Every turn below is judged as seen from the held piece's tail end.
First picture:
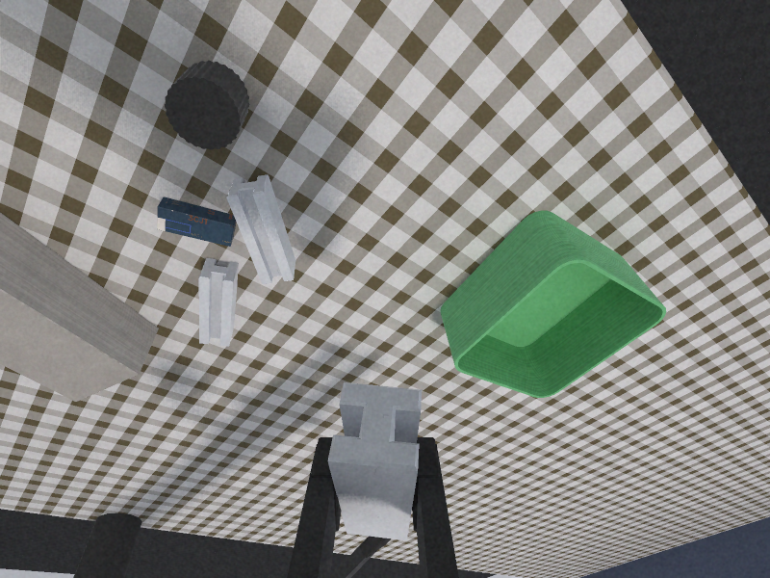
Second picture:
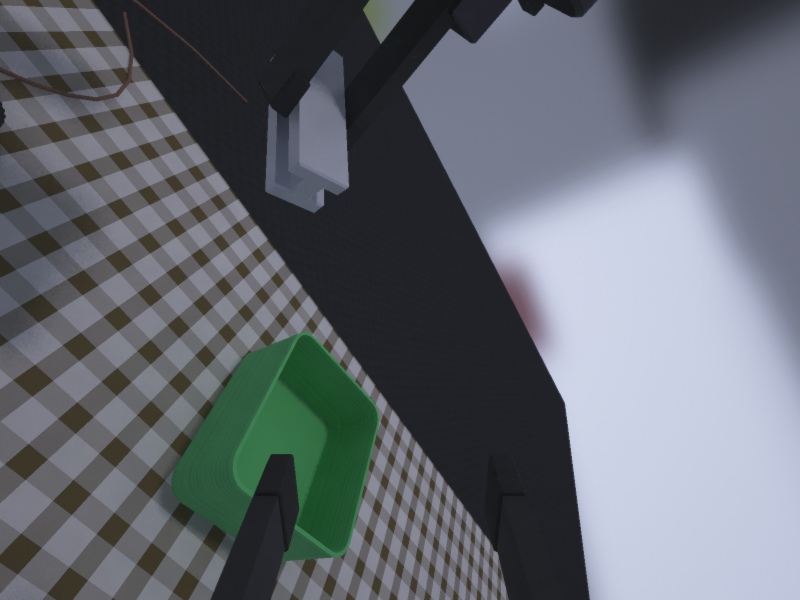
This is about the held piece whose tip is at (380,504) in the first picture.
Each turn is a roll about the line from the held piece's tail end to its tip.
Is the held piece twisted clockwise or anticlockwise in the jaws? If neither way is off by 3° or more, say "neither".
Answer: clockwise

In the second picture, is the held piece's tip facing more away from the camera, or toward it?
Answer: toward
